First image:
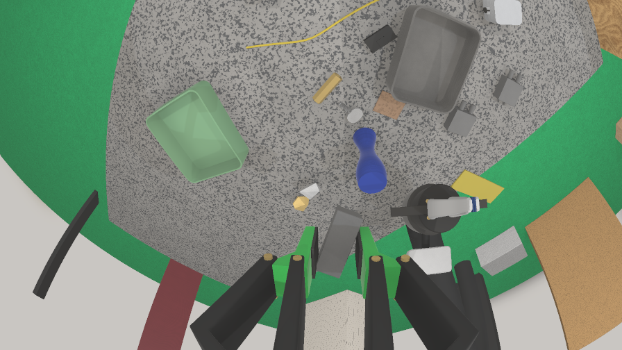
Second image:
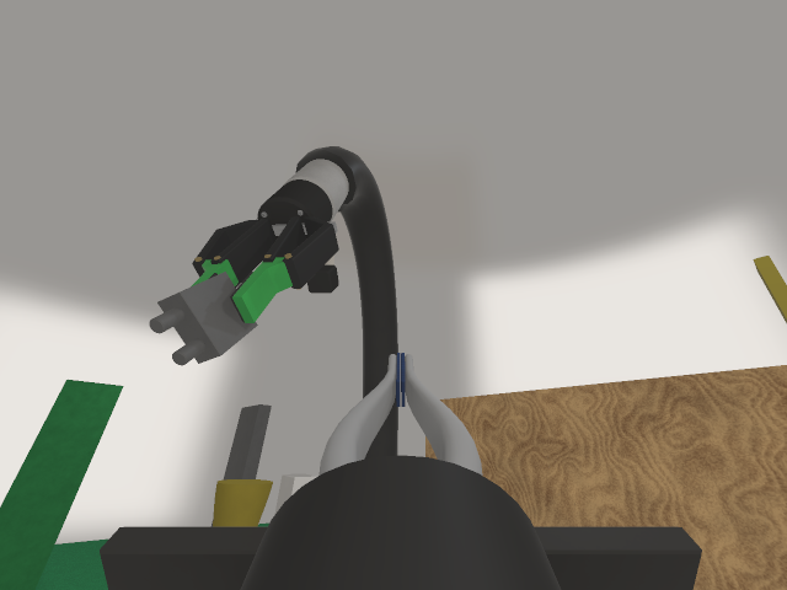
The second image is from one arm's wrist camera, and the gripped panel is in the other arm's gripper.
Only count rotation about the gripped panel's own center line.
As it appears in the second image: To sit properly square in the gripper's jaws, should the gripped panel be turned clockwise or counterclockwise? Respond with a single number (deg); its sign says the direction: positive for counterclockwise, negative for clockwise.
-19.8
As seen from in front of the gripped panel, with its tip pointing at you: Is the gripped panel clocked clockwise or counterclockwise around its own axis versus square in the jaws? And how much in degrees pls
counterclockwise, 19.8 degrees
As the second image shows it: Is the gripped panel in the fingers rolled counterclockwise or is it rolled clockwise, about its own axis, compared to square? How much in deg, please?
counterclockwise, 19.8 degrees
